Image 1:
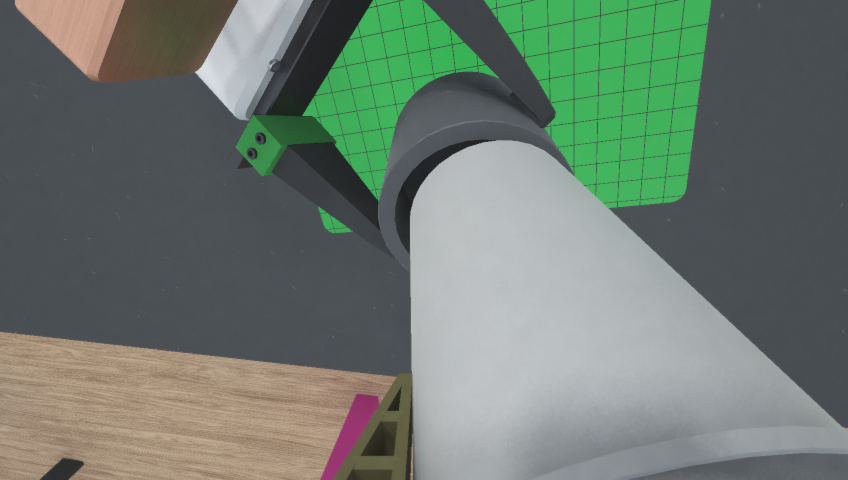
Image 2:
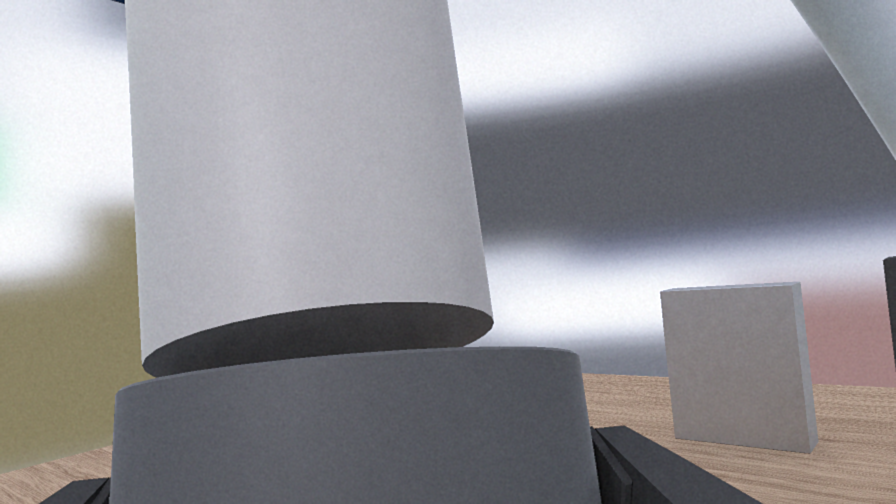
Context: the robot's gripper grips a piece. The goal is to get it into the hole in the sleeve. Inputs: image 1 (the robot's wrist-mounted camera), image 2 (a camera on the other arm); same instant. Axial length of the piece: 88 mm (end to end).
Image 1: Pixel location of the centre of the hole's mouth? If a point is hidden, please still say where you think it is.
(476,219)
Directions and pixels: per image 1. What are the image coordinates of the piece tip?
(491,219)
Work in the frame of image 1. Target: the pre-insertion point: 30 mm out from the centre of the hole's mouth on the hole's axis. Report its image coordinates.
(487,277)
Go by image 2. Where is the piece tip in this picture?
(329,351)
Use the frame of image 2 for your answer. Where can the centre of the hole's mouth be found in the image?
(361,377)
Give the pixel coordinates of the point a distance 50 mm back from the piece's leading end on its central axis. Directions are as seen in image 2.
(303,90)
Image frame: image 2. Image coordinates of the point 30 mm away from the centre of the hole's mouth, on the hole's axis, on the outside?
(351,199)
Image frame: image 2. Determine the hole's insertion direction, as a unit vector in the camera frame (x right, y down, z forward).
[0.09, 0.96, -0.27]
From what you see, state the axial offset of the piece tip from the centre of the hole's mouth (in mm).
4.6 mm
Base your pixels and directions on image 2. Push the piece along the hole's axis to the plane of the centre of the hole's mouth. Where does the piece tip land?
(330,380)
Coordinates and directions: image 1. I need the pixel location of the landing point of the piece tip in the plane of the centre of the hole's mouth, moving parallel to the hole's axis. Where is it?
(489,212)
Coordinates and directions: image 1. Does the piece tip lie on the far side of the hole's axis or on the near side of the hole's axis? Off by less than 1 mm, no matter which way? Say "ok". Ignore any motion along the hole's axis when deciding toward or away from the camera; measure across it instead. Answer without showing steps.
near side
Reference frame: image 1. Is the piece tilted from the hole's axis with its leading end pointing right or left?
left
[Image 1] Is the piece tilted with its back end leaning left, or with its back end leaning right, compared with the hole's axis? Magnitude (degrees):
right, 5.5 degrees
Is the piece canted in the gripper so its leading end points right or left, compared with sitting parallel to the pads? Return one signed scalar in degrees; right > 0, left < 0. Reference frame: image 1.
-5.7
